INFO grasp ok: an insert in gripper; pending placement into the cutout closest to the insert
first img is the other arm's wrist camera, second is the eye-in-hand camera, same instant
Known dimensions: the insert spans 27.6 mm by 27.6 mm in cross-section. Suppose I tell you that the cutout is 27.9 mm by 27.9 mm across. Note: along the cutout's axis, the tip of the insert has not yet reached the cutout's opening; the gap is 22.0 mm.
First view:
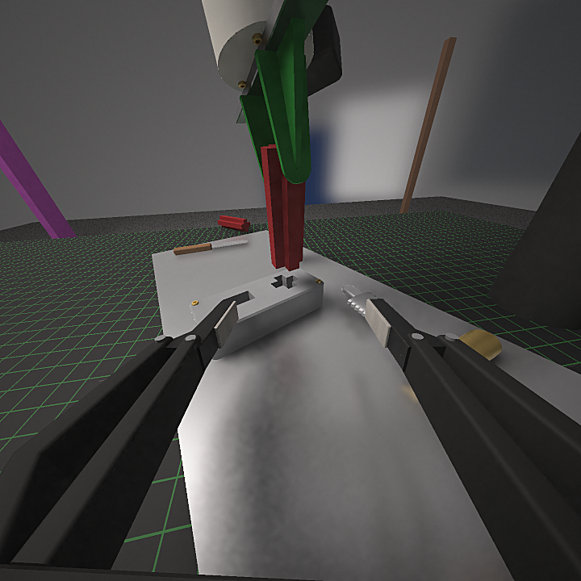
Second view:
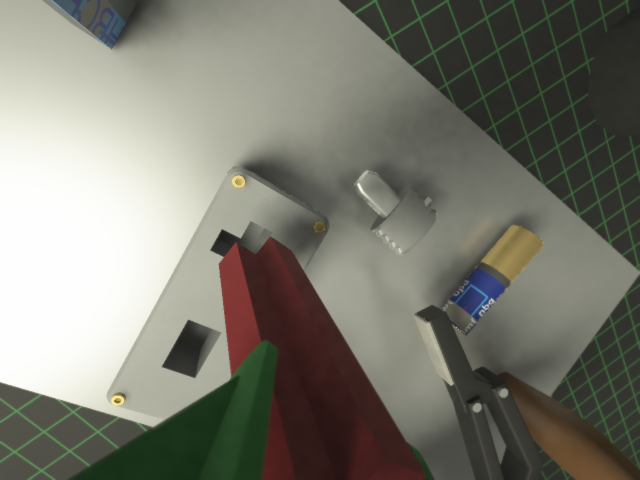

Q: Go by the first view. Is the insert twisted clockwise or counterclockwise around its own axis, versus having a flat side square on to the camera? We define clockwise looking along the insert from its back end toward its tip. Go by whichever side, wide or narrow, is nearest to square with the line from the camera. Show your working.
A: Across its tip, its midline runs from [273, 266] to [300, 258]
Square to the camera, that would run from [272, 262] to [301, 261]
So it's rolled about 26° counterclockwise
Answer: Counterclockwise

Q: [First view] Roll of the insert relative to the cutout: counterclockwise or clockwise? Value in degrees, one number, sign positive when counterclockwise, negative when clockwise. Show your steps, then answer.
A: Across its tip, its midline runs from [273, 266] to [300, 258]
Matched to the cutout, that would run from [274, 267] to [298, 257]
So it's rolled about 8° clockwise
Answer: -8

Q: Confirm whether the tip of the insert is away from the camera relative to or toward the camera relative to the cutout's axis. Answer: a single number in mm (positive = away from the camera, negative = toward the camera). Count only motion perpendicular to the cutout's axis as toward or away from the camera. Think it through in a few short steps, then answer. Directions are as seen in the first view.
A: The first view: tip at [287, 262], cutout at [284, 281]
The second view: tip at [258, 271], cutout at [245, 254]
Let g be the gap along the axis, d the offset away from the first view's camera, and s the offset to the right in the first view
s ≈ 3.4 mm
In the first view it looks 17.8 mm out along the axis: 0.86 g + 0.5 d - 0.01 s = 17.8
In the second view it looks 6.8 mm out along the axis: 0.28 g - 0.87 d - 0.4 s = 6.8
Solving: g = 22.1 mm, d = -2.3 mm
Answer: -2.3

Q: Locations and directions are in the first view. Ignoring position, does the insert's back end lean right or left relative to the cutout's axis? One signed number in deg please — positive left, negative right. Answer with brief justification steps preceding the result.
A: Tip at [287, 262]
50 mm back along its center line: [285, 207]
If it were straight, that would be at [284, 205]
The difference has a component of 1.0 px right
At about 1.27 px/mm, that's 1.0 / 1.27 = 0.8 mm
Its back end leans asin(0.8 / 50) = 1° that way, so its tip points left
Answer: -1

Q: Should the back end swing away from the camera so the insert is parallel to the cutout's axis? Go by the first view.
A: Yes

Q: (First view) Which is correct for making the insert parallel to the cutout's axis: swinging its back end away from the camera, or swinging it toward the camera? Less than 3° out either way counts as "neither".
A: Away
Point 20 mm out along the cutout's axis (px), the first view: [283, 263]
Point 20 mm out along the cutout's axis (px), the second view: [247, 269]
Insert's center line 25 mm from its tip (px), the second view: [270, 307]
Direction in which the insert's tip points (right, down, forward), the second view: [-0.32, -0.38, 0.87]
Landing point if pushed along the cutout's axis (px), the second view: [255, 255]
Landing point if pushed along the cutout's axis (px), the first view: [288, 282]
